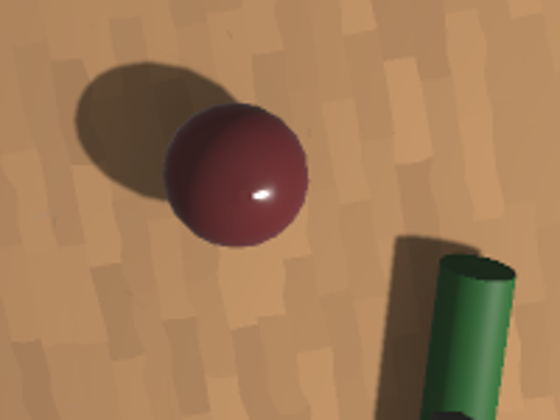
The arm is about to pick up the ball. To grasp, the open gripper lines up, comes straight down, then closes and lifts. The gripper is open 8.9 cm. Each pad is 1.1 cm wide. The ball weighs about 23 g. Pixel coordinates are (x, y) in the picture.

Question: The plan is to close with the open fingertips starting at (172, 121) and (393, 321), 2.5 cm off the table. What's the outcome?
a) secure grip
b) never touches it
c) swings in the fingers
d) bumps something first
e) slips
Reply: a
